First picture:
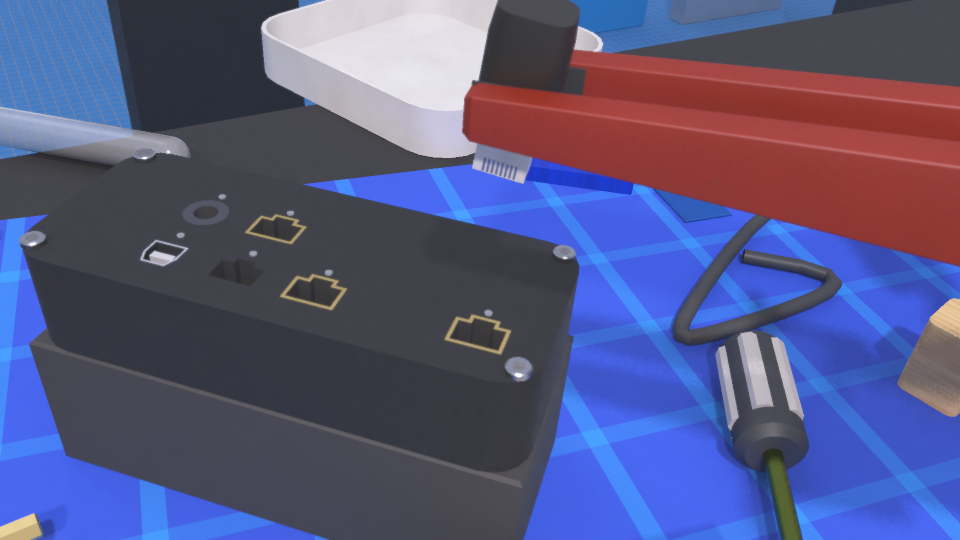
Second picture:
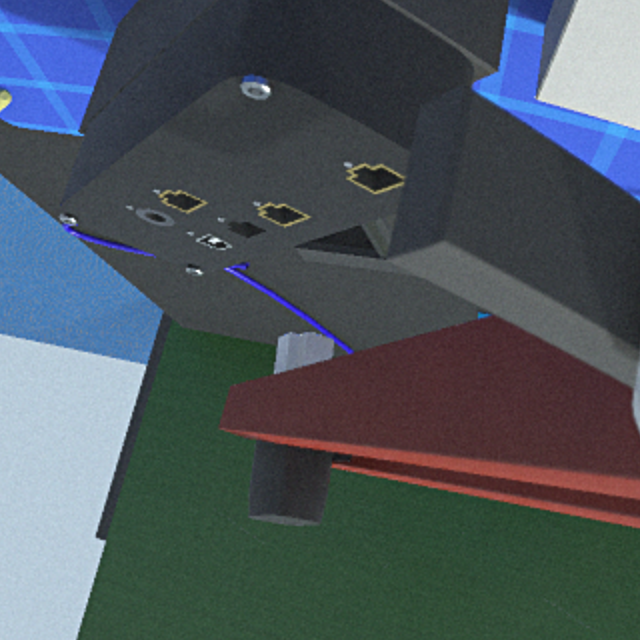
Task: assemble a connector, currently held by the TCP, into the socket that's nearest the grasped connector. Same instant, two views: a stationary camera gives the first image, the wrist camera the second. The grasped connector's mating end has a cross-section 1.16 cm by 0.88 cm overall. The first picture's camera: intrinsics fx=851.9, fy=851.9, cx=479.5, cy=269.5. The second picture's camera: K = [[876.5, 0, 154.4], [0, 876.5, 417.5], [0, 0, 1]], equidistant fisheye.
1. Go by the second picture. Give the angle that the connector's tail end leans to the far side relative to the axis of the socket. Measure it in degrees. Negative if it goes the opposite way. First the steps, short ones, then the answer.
If it were straight, the connector would be seen about 76° from end-on
It's seen about 72° from end-on
Its tail end leans 76 - 72 = 4° to the near side, so its leading end points to the far side
Answer: -4
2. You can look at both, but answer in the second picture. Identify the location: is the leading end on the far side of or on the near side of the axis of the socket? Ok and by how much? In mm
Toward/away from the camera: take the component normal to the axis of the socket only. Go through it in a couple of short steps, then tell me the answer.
The second picture: leading end at (306, 340), socket at (378, 179)
The first picture: leading end at (501, 168), socket at (478, 335)
Let g be the gap along the axis, d the offset away from the second picture's camera, and s the offset to the right in the second picture
s ≈ -6.6 mm
In the second picture it looks 36.7 mm out along the axis: 0.91 g + 0.42 d + 0.01 s = 36.7
In the first picture it looks 1.7 mm across the axis (right is positive): -0.96 d + 0.28 s = 1.7
Solving: g = 42.1 mm, d = -3.7 mm
Answer: Near side, 3.7 mm
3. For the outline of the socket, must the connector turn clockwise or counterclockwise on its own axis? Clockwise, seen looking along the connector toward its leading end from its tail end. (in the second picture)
Clockwise
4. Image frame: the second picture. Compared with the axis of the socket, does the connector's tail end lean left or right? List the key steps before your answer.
Leading end at (306, 340)
30 mm back along its center line: (289, 479)
If it were straight, that would be at (269, 476)
The difference has a component of 20.6 px right
At about 4.84 px/mm, that's 20.6 / 4.84 = 4.3 mm
Its tail end leans asin(4.3 / 30) = 8° that way, so its leading end points left
Answer: Right
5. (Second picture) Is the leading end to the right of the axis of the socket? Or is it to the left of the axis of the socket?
Left
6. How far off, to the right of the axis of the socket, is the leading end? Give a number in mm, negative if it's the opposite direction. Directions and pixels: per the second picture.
-6.6
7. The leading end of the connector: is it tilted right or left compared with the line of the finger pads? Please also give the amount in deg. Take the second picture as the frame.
Left, 5°
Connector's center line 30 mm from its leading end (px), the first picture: (529, 46)
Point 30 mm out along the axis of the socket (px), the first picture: (487, 232)
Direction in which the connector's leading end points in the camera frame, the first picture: [-0.17, 0.71, 0.69]
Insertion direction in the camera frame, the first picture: [-0.07, 0.80, 0.60]
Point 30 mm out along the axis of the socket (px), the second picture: (348, 300)
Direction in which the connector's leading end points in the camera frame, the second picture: [0.16, -0.97, 0.20]
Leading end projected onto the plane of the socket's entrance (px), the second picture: (352, 165)
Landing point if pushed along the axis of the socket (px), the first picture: (486, 316)
